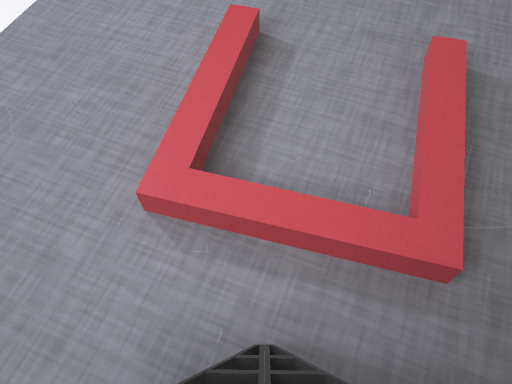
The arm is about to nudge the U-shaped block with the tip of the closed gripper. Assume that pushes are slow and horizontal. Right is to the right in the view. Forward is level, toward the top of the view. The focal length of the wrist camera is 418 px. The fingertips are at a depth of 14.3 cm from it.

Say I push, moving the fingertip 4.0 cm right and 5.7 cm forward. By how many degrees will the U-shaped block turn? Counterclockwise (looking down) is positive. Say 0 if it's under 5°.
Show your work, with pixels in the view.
The push goes from (264, 351) to (359, 206).
In the view, it goes mostly up.
The center of mass is at (312, 142).
The push's line passes right of the center of mass.
Pushing up, right of the center of mass, turns it counterclockwise.
Answer: 11
